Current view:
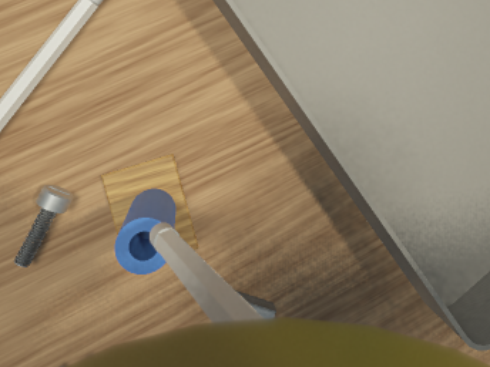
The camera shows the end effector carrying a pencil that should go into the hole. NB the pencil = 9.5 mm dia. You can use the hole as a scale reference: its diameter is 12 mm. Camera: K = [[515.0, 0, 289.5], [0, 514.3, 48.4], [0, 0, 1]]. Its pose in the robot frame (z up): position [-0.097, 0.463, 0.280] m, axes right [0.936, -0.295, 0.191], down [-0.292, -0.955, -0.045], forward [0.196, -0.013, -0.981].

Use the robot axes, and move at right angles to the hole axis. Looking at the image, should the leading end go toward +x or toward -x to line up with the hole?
-x
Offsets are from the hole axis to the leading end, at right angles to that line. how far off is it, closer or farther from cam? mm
closer, 9 mm
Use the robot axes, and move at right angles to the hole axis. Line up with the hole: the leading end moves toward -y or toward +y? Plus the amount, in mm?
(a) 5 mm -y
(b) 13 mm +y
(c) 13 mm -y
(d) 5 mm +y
a
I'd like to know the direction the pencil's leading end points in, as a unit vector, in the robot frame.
[-0.24, 0.00, -0.97]
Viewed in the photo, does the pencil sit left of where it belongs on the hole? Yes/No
No
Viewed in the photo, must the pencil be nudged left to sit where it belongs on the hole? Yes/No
Yes
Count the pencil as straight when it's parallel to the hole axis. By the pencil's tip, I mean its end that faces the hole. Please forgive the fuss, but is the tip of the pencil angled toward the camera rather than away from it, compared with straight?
No
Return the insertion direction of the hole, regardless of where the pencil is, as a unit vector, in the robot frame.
[0.00, 0.00, -1.00]
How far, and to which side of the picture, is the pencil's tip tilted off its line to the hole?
12° to the left
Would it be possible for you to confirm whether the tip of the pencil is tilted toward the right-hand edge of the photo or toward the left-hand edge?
It is tilted toward the left-hand edge.
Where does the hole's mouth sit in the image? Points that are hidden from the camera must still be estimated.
[143, 246]
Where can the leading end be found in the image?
[161, 234]
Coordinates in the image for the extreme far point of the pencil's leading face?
[159, 244]
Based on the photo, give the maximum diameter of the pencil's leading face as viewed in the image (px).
21 px
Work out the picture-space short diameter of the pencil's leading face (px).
18 px
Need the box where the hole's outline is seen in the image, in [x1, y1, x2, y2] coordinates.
[128, 231, 158, 260]
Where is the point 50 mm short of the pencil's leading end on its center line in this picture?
[191, 269]
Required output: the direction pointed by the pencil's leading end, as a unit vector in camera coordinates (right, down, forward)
[-0.41, 0.12, 0.90]
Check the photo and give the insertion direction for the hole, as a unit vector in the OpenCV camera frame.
[-0.19, 0.05, 0.98]
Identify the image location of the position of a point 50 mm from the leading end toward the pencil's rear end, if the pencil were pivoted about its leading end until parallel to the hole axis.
[152, 286]
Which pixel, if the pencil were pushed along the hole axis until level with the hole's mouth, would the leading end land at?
[162, 225]
